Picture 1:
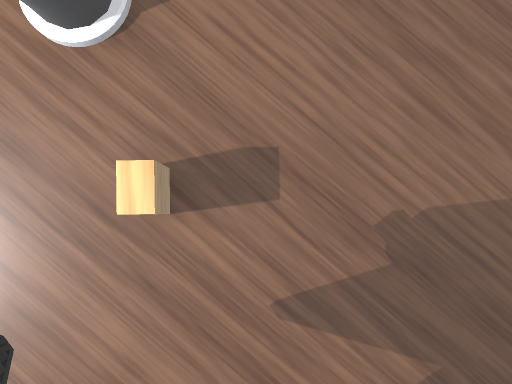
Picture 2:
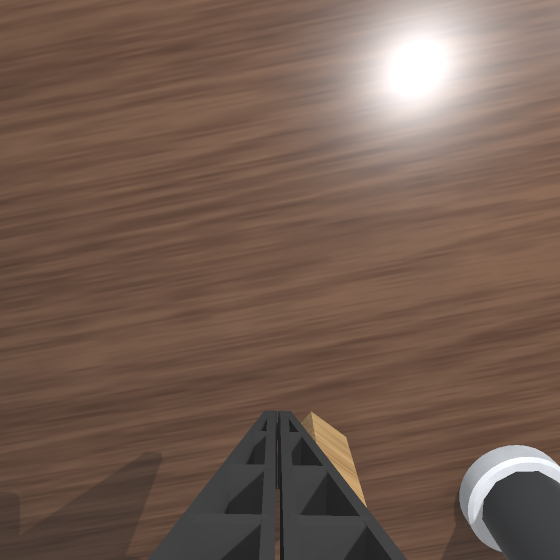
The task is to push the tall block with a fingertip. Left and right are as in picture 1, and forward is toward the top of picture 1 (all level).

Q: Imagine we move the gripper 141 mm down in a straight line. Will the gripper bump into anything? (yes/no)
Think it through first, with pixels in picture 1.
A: Path of the gripper's tip: (5, 345) to (64, 314)
Height above the table: 177 mm to 36 mm
Nothing is in the way.
Answer: no
